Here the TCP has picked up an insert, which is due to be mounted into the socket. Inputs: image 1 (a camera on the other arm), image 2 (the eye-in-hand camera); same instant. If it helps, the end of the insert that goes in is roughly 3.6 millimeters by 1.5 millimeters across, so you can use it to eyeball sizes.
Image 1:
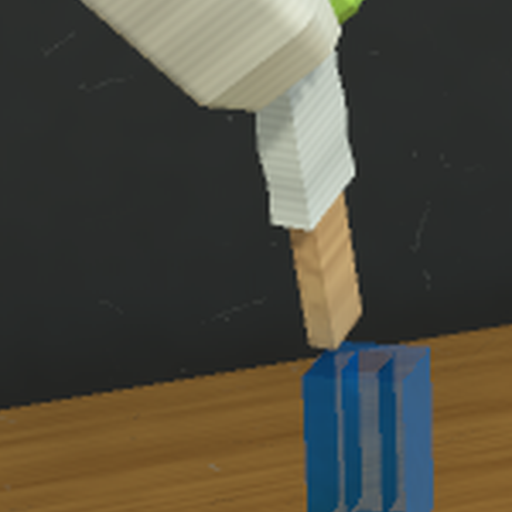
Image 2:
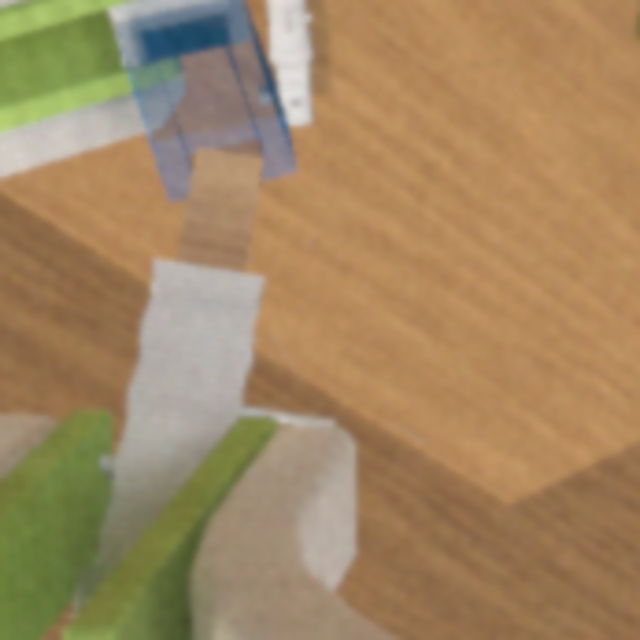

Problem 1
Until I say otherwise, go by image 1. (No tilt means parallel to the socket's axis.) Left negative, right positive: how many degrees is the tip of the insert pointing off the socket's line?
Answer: 6°
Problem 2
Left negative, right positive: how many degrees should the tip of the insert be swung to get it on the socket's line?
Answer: -6°
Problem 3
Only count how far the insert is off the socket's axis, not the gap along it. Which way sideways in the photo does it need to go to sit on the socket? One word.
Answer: right
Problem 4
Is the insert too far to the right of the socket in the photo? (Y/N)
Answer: N
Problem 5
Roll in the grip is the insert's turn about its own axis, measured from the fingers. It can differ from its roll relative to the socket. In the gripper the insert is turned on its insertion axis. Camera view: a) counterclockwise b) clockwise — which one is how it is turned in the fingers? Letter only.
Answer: b
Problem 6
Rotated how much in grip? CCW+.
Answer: -12°
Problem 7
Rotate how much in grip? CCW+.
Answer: +12°
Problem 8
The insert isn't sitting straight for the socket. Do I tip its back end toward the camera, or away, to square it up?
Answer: Away
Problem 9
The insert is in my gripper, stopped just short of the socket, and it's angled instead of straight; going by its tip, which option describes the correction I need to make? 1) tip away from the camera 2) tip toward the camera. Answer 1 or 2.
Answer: 2
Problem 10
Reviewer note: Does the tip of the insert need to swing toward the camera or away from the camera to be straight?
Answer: The tip needs to swing 21° toward the camera.
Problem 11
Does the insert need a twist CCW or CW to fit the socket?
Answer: It needs a 12° twist CCW.
